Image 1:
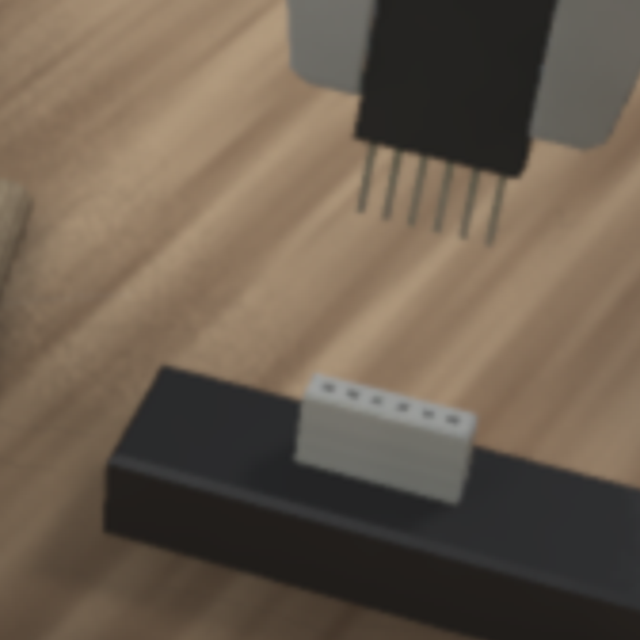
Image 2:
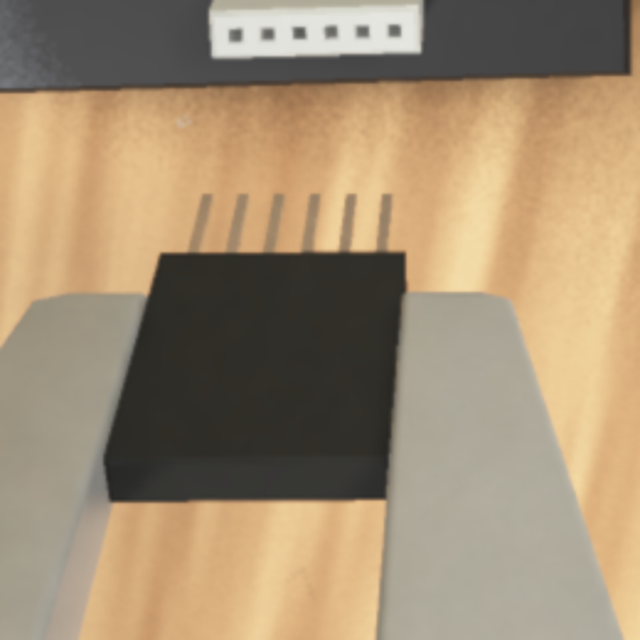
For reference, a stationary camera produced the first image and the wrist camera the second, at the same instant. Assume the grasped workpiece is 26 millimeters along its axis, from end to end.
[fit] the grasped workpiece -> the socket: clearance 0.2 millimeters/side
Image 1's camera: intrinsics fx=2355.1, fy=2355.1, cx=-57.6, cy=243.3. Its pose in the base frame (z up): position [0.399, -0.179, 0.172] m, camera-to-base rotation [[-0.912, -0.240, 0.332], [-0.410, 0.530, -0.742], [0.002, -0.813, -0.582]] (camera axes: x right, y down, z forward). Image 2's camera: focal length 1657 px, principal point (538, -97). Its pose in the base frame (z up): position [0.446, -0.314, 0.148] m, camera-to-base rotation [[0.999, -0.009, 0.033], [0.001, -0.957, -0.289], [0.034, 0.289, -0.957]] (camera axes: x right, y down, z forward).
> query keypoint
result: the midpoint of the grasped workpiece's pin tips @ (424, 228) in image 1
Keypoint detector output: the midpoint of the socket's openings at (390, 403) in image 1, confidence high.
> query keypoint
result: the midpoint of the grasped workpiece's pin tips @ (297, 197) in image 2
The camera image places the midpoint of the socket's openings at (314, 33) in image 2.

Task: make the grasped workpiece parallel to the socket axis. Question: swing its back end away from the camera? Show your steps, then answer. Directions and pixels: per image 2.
If it were straight, the grasped workpiece would be seen about 27° from end-on
It's seen about 38° from end-on
Its back end leans 38 - 27 = 11° away from the camera, so its tip points toward the camera
So: No
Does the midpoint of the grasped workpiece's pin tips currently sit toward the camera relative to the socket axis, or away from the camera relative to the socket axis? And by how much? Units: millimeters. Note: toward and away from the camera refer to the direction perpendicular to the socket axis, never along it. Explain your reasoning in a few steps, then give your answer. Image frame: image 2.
Image 2: tip at (297, 197), socket at (314, 33)
Image 1: tip at (424, 228), socket at (390, 403)
Let g be the gap along the axis, d the offset away from image 2's camera, and s the offset to the right in image 2
s ≈ 1.7 mm
In image 2 it looks 11.6 mm out along the axis: 0.37 g + 0.93 d - 0.02 s = 11.6
In image 1 it looks 17.3 mm out along the axis: 0.78 g + 0.57 d + 0.26 s = 17.3
Solving: g = 17.6 mm, d = 5.5 mm
So: Away, 5.5 mm
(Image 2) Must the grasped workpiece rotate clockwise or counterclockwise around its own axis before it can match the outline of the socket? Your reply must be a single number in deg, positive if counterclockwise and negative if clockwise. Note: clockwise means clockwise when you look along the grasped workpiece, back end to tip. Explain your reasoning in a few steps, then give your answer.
Across its tip, its midline runs from (202, 198) to (392, 197)
Matched to the socket, that would run from (202, 199) to (392, 195)
So it's rolled about 1° clockwise
So: 1
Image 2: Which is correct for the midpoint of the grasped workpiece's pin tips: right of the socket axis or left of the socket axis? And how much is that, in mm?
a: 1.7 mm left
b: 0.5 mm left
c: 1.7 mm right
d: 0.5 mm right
c
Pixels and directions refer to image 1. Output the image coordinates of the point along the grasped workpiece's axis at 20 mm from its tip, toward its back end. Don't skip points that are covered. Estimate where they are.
(462, 35)
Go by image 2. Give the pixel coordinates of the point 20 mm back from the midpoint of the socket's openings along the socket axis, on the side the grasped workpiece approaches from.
(287, 138)
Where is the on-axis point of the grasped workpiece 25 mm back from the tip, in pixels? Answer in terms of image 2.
(251, 465)
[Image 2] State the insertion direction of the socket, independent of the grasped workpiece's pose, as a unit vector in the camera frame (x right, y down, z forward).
[-0.03, -0.29, 0.96]
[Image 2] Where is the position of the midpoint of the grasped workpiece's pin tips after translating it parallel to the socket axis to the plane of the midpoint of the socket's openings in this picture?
(320, 98)
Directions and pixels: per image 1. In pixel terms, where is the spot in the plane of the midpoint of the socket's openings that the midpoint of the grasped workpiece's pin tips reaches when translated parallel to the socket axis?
(403, 369)
